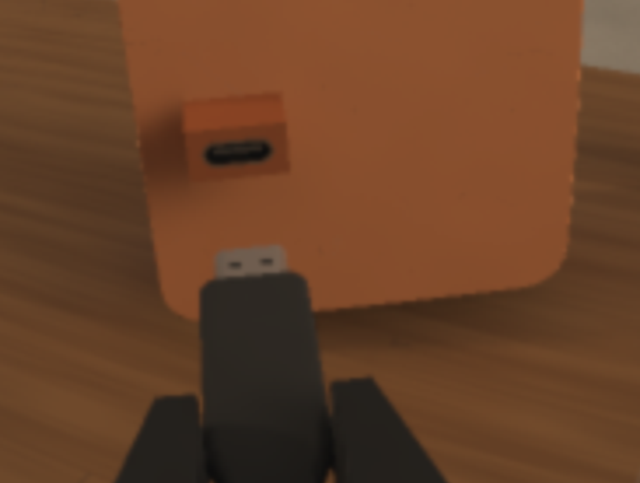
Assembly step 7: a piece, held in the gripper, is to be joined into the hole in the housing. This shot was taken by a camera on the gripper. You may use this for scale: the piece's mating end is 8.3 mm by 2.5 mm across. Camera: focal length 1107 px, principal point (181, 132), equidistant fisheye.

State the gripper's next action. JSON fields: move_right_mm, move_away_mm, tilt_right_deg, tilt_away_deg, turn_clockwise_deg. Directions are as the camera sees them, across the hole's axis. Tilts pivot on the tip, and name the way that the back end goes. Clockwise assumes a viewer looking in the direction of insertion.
{"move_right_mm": -0.3, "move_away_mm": 0.0, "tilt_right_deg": 0, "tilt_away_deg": 0, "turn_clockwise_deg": 0}
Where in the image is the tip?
(250, 255)
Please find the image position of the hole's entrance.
(237, 152)
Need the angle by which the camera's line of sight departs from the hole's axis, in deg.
30°
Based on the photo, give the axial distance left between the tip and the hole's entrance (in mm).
24 mm
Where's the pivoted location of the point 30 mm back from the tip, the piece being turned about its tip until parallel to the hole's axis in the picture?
(266, 436)
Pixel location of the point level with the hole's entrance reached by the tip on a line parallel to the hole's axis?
(240, 152)
